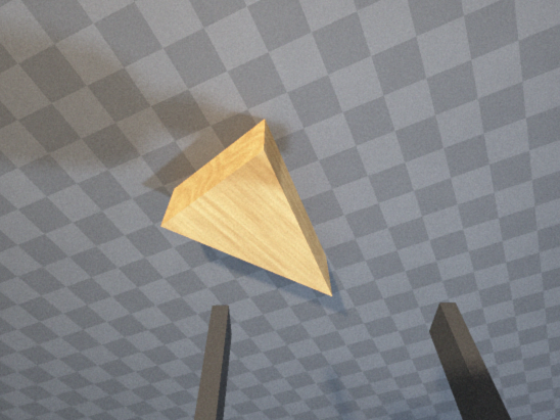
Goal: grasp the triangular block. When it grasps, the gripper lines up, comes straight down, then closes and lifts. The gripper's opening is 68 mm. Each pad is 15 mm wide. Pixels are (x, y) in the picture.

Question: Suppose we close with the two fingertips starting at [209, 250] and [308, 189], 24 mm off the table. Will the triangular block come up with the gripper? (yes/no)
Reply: yes
